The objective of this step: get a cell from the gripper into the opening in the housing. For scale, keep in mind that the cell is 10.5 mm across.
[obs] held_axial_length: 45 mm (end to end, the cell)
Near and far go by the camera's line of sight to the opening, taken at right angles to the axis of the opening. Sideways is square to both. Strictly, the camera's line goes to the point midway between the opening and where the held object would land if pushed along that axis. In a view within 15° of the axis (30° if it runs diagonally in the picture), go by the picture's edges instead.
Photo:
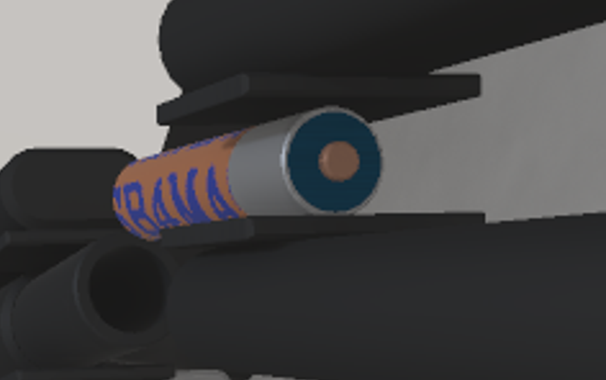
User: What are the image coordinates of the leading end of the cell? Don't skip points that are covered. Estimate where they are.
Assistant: x=151, y=198
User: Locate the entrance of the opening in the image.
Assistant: x=131, y=288
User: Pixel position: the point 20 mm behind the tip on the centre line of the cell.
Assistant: x=221, y=184
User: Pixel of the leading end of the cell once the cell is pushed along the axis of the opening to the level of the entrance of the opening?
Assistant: x=128, y=213
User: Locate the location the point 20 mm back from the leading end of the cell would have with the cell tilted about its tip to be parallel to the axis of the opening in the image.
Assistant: x=218, y=155
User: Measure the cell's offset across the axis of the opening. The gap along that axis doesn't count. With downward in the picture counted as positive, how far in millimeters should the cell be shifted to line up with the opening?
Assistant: +8.9 mm
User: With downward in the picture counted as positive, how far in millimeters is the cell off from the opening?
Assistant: -8.9 mm
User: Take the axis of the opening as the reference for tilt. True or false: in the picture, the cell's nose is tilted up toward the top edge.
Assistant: True
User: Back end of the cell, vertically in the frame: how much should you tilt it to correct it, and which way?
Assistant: 9°, up
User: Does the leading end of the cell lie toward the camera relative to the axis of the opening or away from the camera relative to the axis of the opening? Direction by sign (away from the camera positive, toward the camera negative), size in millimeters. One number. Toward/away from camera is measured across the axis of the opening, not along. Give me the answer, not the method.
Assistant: 5.0
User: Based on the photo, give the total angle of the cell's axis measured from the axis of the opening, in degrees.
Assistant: 10
